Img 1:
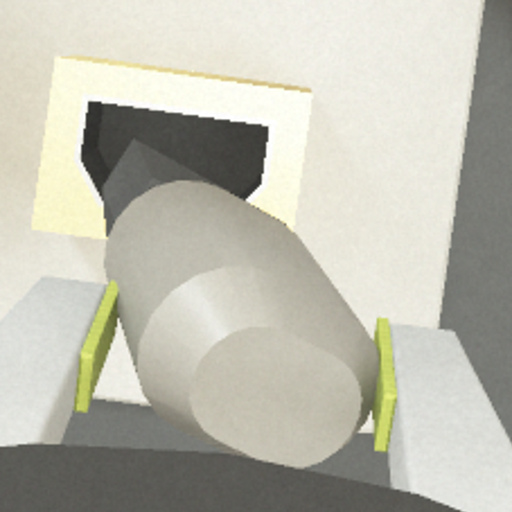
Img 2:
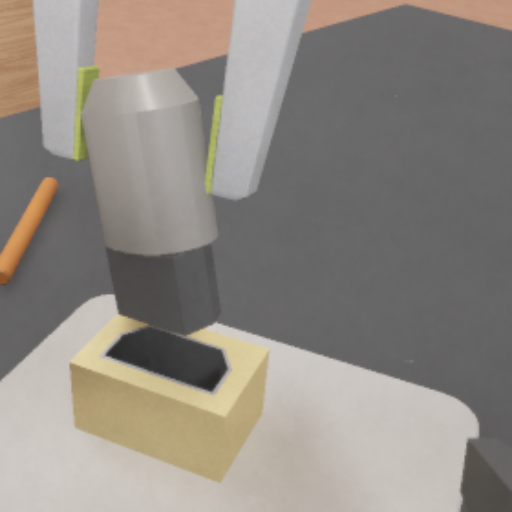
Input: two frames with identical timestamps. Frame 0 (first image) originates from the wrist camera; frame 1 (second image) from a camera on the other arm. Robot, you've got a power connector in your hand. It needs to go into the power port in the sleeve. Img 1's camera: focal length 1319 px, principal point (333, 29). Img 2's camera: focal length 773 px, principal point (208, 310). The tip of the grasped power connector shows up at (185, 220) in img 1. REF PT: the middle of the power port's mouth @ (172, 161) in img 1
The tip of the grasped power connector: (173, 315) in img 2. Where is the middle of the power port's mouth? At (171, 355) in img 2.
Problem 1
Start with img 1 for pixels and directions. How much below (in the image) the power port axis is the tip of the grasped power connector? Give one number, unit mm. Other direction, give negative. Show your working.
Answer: Tip at (185, 220), power port at (172, 161)
Gap along the axis ≈ 4.6 mm
Pushed straight in, it lands at (187, 215)
Its miss has a component of 54.7 px toward the bottom of the picture
Scale that way ≈ 7.49 px/mm
Offset = 54.7 / 7.49 = 7.3 mm
=> 7.3
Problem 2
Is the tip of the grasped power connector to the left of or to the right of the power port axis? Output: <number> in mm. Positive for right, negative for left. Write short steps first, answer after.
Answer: Tip at (185, 220), power port at (172, 161)
Gap along the axis ≈ 4.6 mm
Pushed straight in, it lands at (187, 215)
Its miss has a component of 15.4 px right
Scale that way ≈ 7.52 px/mm
Offset = 15.4 / 7.52 = 2.0 mm
=> 2.0
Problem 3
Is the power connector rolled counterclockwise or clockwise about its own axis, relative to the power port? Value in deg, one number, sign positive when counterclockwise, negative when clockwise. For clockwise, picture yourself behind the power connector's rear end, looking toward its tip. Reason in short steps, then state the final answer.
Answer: Across its tip, its midline runs from (159, 260) to (210, 180)
Matched to the power port, that would run from (178, 265) to (192, 175)
So it's rolled about 24° clockwise
=> -24
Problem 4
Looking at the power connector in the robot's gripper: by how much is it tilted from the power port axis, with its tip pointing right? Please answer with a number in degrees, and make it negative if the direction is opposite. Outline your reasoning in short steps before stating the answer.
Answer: Tip at (185, 220)
30 mm back along its center line: (234, 315)
If it were straight, that would be at (163, 260)
The difference has a component of 70.1 px right
At about 9.28 px/mm, that's 70.1 / 9.28 = 7.6 mm
Its rear end leans asin(7.6 / 30) = 15° that way, so its tip points left
=> -15
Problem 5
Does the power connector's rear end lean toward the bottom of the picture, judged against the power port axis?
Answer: yes
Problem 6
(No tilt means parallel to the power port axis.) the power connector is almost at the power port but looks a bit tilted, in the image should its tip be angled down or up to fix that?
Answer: its tip should be angled down.
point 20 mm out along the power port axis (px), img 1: (157, 177)
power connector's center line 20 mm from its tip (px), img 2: (158, 223)
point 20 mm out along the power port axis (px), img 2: (172, 274)
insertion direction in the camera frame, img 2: [-0.04, 0.81, 0.58]
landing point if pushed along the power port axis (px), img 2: (173, 333)
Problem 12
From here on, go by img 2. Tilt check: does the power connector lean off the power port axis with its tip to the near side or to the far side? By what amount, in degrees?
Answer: 16 degrees to the near side
